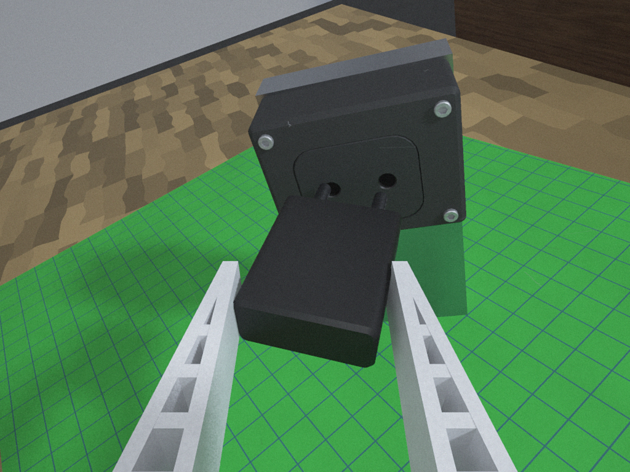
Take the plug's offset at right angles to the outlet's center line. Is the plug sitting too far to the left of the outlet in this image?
Yes

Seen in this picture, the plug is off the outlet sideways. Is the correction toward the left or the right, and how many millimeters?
Toward the right, 2 mm

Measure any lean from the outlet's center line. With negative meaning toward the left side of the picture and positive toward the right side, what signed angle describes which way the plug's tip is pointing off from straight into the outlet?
+10°

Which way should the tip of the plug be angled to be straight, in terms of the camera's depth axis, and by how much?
Away from the camera, 2°

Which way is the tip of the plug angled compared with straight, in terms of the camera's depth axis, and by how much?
Toward the camera, 2°

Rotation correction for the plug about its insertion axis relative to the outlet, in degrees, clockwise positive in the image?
-14

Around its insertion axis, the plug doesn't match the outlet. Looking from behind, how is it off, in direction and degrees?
Clockwise by 14°

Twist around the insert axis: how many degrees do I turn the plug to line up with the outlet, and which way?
14°, counterclockwise
